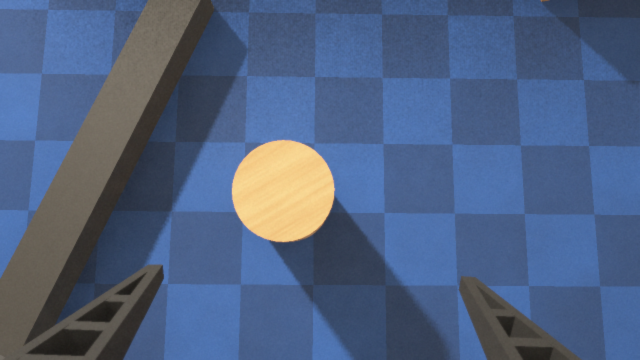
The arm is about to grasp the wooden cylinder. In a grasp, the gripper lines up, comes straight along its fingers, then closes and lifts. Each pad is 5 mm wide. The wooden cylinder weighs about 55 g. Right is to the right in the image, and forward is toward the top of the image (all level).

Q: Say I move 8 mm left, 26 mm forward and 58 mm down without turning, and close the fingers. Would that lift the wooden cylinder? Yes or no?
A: Yes

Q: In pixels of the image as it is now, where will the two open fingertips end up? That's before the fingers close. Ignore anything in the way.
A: (191, 207) and (401, 215)
